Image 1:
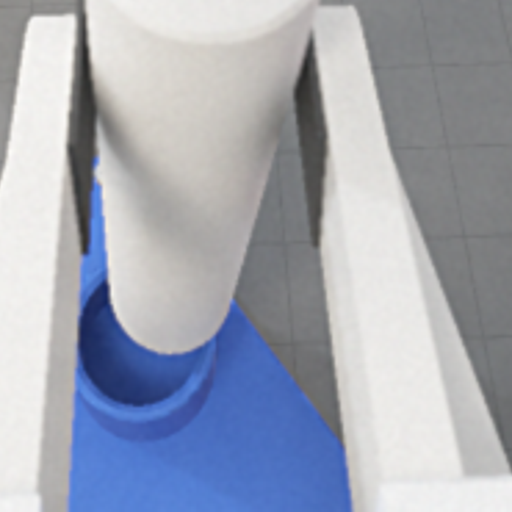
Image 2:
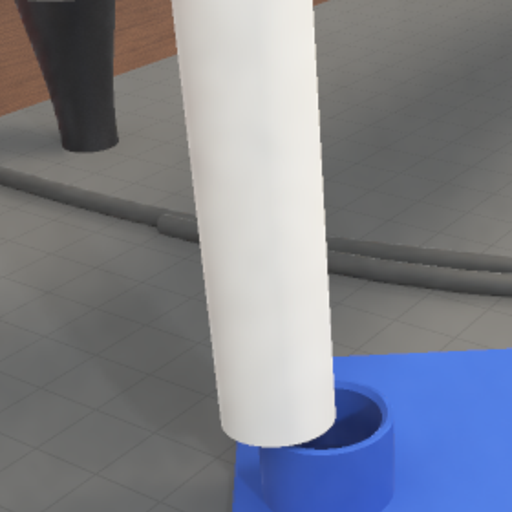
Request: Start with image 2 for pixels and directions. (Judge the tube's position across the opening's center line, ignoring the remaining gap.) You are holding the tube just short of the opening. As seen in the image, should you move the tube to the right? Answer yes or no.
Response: Yes

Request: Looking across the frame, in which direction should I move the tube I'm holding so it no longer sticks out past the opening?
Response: To the right.

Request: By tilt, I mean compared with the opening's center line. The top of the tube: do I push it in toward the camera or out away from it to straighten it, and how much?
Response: In toward the camera, 5 degrees

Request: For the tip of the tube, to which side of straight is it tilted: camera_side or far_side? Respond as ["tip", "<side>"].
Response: ["tip", "camera_side"]

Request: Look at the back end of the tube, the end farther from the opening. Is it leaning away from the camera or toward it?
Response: Away

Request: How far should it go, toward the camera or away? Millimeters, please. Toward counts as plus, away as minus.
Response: -2 mm

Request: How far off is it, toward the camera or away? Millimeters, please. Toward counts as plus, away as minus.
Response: +2 mm

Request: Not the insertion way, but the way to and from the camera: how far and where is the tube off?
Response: 2 mm too close to the camera
